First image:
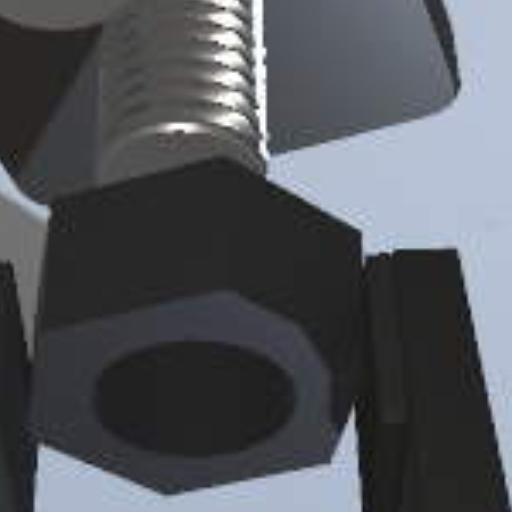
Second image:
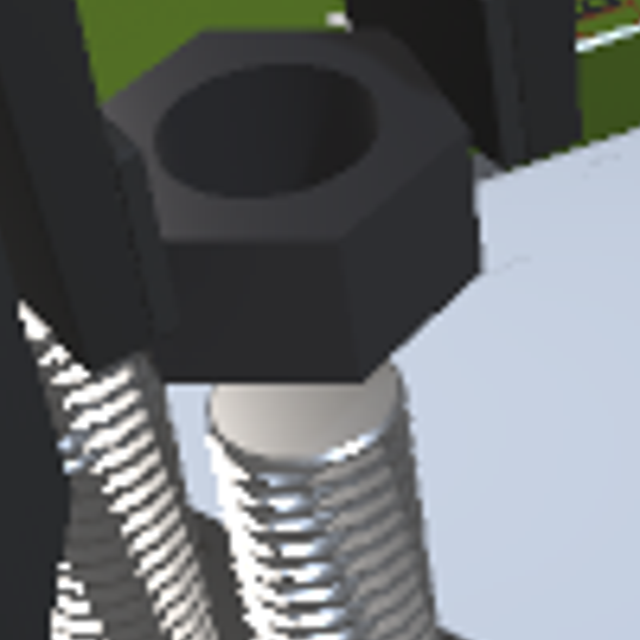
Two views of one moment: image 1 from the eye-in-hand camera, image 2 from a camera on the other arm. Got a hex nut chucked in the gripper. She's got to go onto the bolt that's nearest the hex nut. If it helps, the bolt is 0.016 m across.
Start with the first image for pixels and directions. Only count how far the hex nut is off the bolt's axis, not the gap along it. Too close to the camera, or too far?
Too close.
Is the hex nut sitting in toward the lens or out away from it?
in
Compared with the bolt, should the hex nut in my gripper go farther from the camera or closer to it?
It should go farther from the camera.
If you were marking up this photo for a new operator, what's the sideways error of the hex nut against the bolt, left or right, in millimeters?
Right, 1.2 mm
